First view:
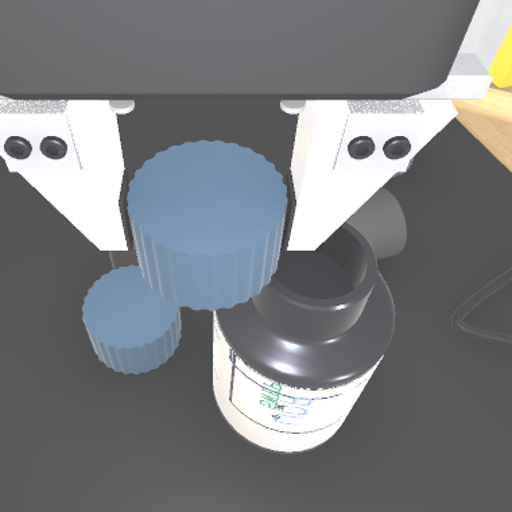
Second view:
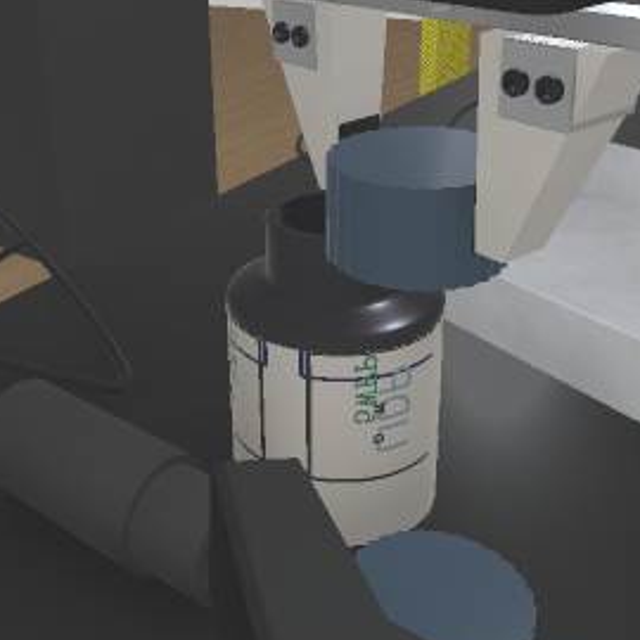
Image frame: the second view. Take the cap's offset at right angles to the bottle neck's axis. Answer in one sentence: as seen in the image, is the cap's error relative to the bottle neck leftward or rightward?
Its error is rightward.
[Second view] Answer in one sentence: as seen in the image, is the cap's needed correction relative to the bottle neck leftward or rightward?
Its needed correction is leftward.
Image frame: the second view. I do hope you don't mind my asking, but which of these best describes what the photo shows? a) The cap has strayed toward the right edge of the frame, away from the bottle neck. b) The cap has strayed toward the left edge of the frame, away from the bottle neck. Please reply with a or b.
a
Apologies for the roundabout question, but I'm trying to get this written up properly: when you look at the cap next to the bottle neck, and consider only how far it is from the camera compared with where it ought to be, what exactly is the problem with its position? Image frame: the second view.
It's too close to the camera
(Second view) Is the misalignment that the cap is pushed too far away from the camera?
No
